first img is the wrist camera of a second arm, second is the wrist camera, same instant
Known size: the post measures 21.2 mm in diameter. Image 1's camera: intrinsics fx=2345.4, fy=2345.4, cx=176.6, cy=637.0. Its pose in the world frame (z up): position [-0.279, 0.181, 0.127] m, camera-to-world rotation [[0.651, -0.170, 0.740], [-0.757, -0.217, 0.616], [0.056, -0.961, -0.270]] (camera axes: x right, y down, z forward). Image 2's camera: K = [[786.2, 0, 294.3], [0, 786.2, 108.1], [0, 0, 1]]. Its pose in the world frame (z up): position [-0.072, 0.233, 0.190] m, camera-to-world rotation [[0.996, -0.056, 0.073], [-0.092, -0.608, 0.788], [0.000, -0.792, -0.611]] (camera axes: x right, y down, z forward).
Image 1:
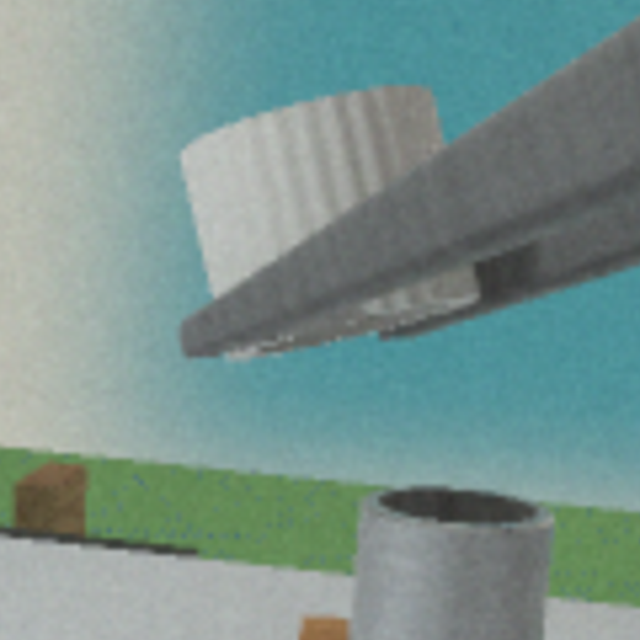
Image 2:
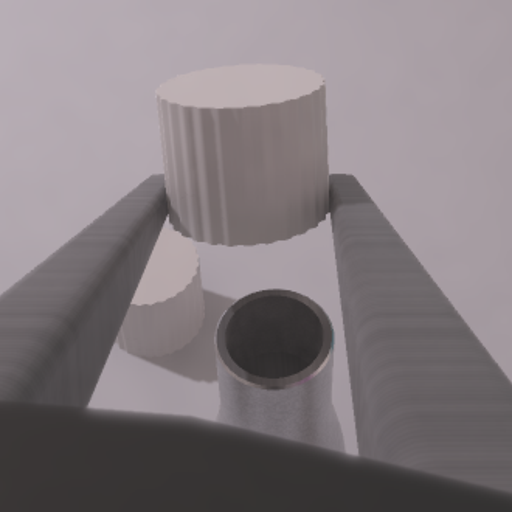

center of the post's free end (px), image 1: (457,506)
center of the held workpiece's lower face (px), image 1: (353,329)
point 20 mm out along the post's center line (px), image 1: (474,322)
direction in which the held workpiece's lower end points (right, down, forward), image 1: [0.23, 0.97, 0.04]
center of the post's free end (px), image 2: (274,334)
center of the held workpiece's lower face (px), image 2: (249,209)
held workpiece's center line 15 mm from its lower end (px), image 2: (244,128)
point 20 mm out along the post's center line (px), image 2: (272,258)
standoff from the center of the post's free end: 18 mm
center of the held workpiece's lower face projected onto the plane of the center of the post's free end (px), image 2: (253,276)
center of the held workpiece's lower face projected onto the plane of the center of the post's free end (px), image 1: (341,487)

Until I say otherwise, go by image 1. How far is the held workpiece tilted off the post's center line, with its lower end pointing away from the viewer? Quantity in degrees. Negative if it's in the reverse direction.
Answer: -11.6

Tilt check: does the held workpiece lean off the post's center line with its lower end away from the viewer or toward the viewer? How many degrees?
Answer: 11.6° toward

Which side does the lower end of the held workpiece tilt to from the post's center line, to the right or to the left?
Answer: right

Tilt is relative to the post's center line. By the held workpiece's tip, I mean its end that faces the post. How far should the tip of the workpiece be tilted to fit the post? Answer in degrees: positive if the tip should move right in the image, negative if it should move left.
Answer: -17.8°

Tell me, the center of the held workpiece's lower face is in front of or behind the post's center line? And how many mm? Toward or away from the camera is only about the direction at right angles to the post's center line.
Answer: 5 mm behind

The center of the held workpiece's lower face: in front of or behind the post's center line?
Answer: behind

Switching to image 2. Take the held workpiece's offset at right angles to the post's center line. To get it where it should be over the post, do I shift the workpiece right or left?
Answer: right

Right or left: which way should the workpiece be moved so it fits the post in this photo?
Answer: right

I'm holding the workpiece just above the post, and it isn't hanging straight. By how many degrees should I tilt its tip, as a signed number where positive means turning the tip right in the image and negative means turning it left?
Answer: -1.5°
